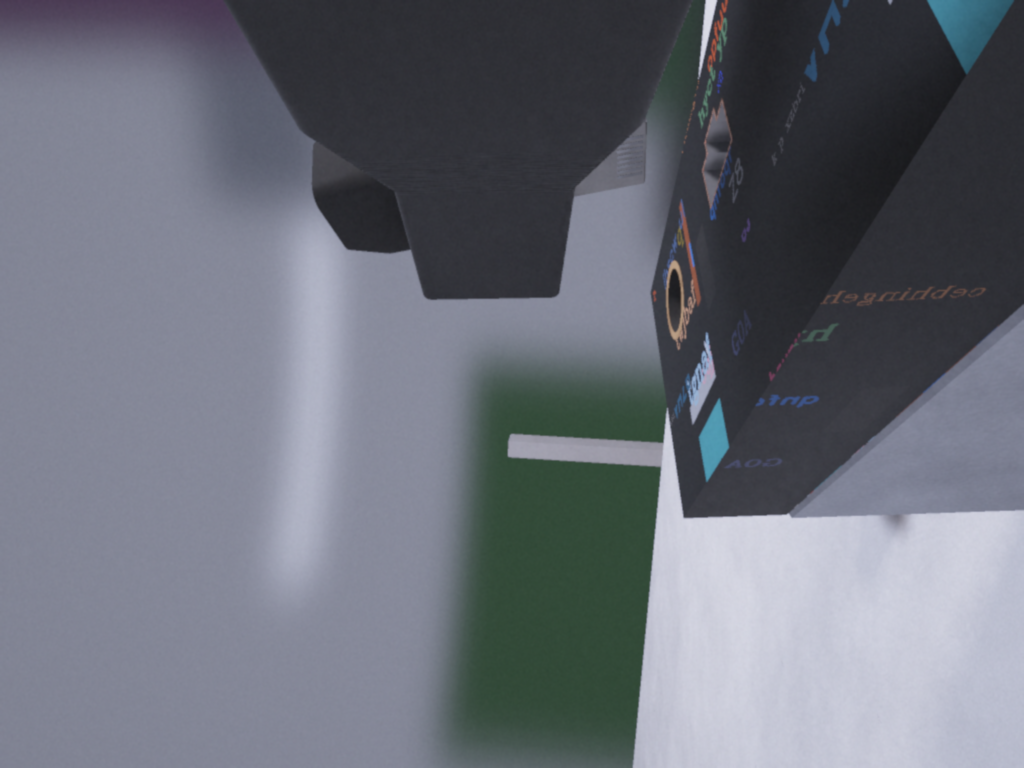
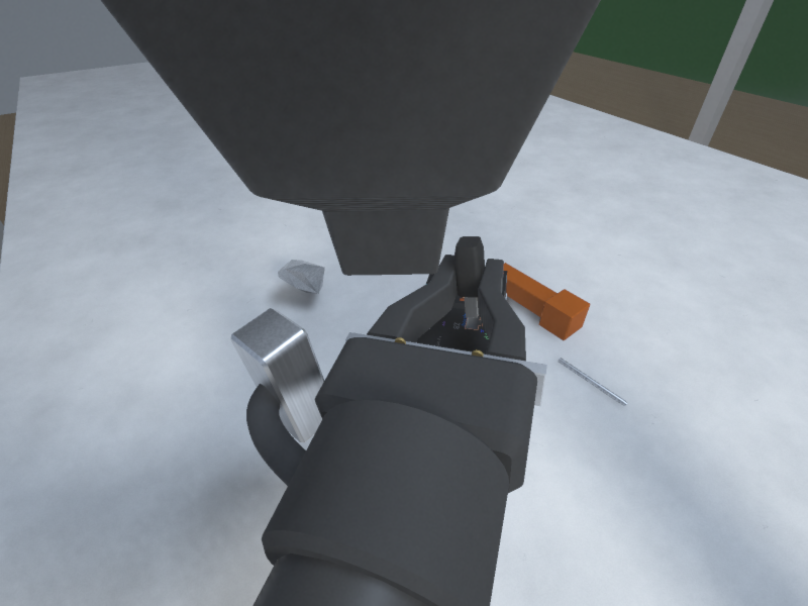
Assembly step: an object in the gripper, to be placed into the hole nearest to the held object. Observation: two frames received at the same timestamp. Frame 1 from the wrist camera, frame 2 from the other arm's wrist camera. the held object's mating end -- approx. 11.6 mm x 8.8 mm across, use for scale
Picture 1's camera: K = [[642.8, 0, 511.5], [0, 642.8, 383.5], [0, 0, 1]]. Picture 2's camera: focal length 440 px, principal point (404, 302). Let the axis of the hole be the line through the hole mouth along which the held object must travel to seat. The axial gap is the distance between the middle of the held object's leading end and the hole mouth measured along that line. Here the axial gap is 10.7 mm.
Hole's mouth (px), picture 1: (716, 156)
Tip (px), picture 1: (641, 135)
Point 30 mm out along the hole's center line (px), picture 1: (503, 168)
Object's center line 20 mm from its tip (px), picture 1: (499, 164)
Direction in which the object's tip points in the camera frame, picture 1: [0.98, -0.16, -0.11]
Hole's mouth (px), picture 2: (472, 322)
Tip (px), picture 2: (473, 312)
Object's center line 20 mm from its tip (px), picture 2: (471, 282)
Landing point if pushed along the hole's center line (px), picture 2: (473, 326)
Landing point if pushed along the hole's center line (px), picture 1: (720, 131)

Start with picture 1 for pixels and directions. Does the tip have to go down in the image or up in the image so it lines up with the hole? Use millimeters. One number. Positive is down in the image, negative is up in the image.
+3.2

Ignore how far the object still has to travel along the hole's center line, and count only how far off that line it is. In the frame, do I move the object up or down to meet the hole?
down

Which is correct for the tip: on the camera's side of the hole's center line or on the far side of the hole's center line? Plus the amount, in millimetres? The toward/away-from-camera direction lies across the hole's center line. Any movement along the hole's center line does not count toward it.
1.5 mm to the camera's side

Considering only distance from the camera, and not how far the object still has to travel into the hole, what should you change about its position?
Move it farther from the camera

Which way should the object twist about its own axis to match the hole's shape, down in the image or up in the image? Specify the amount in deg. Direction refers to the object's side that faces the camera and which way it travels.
4 degrees up

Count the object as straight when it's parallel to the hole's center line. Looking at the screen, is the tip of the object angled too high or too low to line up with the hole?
Too high

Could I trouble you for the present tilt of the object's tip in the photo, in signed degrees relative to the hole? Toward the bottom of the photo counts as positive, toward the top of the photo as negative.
-8°

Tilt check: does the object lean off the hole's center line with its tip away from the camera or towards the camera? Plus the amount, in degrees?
2 degrees towards

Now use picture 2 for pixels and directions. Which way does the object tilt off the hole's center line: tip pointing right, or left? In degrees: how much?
3 degrees right
